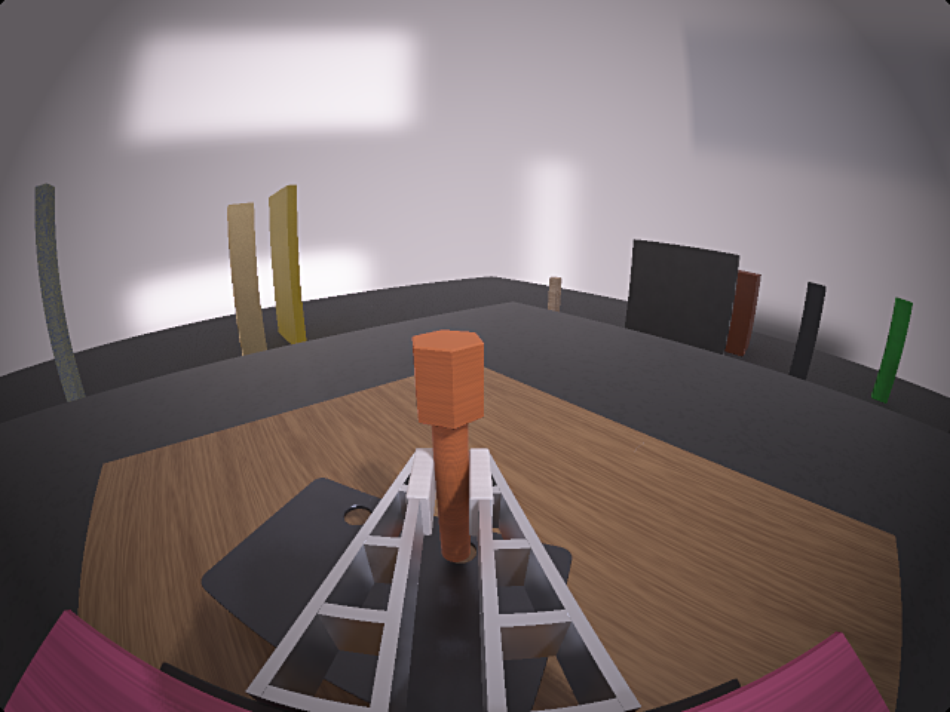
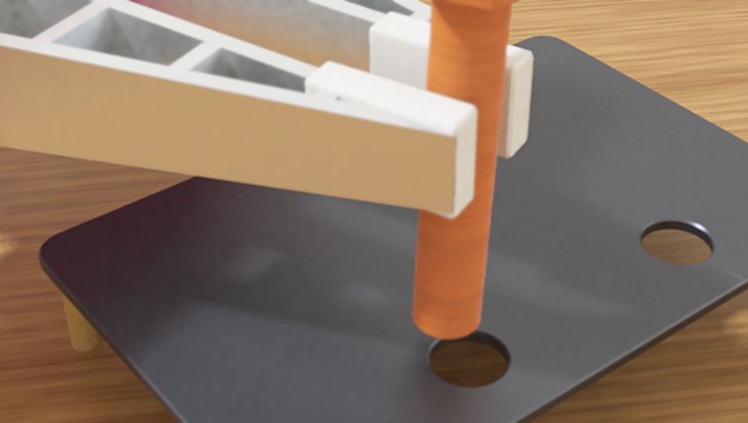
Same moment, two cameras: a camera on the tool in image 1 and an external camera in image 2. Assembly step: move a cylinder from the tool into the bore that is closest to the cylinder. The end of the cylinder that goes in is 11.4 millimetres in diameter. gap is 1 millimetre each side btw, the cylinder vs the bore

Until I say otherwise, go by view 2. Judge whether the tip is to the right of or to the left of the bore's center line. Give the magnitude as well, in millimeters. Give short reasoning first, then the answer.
Tip at [445, 320], bore at [468, 357]
Gap along the axis ≈ 4.7 mm
Pushed straight in, it lands at [445, 340]
Its miss has a component of 24.4 px left
Scale that way ≈ 5.93 px/mm
Offset = 24.4 / 5.93 = 4.1 mm
Answer: Left, 4.1 mm
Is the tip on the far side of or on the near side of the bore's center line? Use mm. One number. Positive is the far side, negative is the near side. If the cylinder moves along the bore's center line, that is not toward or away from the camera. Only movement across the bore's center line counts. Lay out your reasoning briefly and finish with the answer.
View 2: tip at [445, 320], bore at [468, 357]
View 1: tip at [456, 553], bore at [460, 550]
Let g be the gap along the axis, d the offset away from view 2's camera, and s the offset to the right in view 2
s ≈ -4.1 mm
In view 2 it looks 6.0 mm out along the axis: 0.73 g + 0.69 d + 0.01 s = 6.0
In view 1 it looks -1.1 mm out along the axis: 0.64 g - 0.33 d + 0.69 s = -1.1
Solving: g = 4.7 mm, d = 3.8 mm
Answer: 3.8
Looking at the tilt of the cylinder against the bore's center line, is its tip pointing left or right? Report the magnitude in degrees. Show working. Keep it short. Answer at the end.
Tip at [445, 320]
50 mm back along its center line: [466, 61]
If it were straight, that would be at [455, 62]
The difference has a component of 11.6 px right
At about 6.92 px/mm, that's 11.6 / 6.92 = 1.7 mm
Its tail end leans asin(1.7 / 50) = 2° that way, so its tip points left
Answer: Left, 2 degrees
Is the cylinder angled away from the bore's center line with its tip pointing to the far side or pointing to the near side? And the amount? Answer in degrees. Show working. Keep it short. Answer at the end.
Tip at [445, 320]
50 mm back along its center line: [466, 61]
If it were straight, that would be at [455, 62]
The difference has a component of 1.5 px to the far side
At about 3.51 px/mm, that's 1.5 / 3.51 = 0.4 mm
Its tail end leans asin(0.4 / 50) = 0° that way
Answer: 0 degrees
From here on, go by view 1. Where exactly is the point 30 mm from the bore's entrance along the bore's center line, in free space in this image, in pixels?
[459, 498]
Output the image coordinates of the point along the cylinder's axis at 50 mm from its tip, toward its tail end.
[450, 450]
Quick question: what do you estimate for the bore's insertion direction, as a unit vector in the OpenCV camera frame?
[-0.02, 0.94, 0.34]
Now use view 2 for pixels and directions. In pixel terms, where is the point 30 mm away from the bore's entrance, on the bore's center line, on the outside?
[476, 215]
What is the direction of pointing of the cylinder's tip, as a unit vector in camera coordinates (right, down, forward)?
[-0.03, 0.80, 0.60]
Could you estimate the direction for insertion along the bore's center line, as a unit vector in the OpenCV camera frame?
[0.01, 0.80, 0.60]
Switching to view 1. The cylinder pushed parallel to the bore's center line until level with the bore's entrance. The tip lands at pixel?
[456, 560]
